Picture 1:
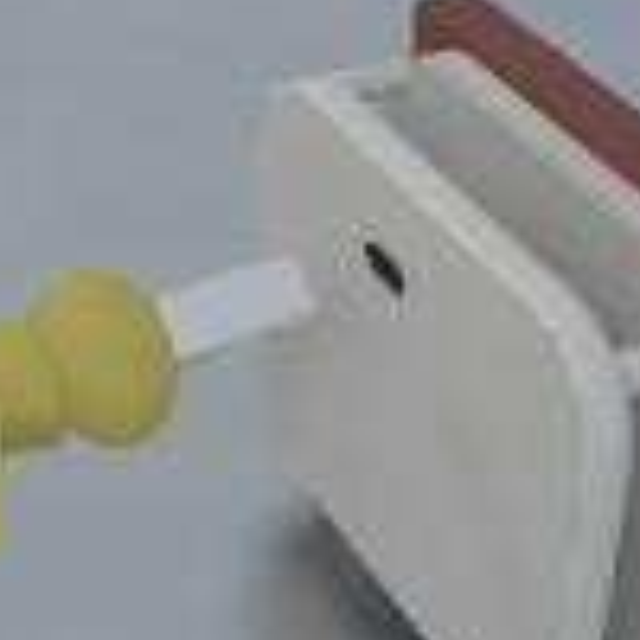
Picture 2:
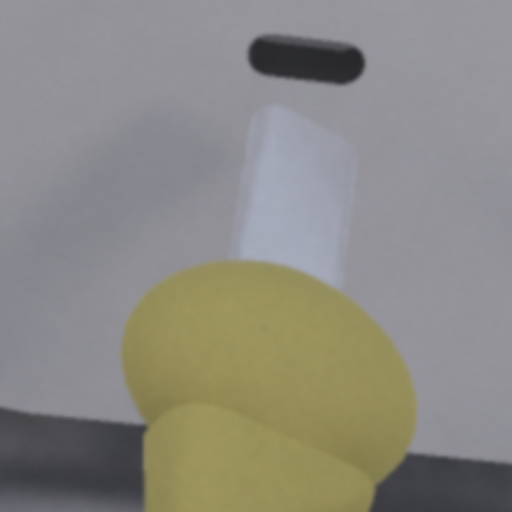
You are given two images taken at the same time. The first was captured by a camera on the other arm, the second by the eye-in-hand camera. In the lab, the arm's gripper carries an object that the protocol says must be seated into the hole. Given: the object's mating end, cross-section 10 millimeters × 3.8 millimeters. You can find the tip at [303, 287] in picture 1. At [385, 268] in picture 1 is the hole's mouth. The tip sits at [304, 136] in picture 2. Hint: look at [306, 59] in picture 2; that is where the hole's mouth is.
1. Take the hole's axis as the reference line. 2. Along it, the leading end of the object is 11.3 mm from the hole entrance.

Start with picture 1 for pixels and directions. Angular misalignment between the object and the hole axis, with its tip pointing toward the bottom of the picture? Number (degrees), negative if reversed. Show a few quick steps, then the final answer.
Tip at [303, 287]
30 mm back along its center line: [77, 364]
If it were straight, that would be at [77, 340]
The difference has a component of 22.7 px toward the bottom of the picture
At about 8.29 px/mm, that's 22.7 / 8.29 = 2.7 mm
Its back end leans asin(2.7 / 30) = 5° that way, so its tip points toward the top of the picture
So: -5
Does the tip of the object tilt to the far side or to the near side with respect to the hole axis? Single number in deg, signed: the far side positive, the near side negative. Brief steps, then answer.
If it were straight, the object would be seen about 68° from end-on
It's seen about 76° from end-on
Its back end leans 76 - 68 = 8° to the far side, so its tip points to the near side
So: -8
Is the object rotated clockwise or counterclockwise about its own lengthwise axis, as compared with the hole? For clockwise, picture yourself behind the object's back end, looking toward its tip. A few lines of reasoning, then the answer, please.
Across its tip, its midline runs from [289, 257] to [318, 317]
Matched to the hole, that would run from [289, 268] to [317, 305]
So it's rolled about 25° clockwise
So: clockwise
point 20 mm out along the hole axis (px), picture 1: [239, 302]
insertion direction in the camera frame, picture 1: [0.93, -0.25, 0.27]
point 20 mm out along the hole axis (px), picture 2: [303, 201]
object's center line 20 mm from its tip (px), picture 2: [280, 316]
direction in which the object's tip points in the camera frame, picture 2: [0.10, -0.85, 0.52]
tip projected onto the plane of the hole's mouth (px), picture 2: [306, 58]
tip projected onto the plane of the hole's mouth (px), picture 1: [385, 267]
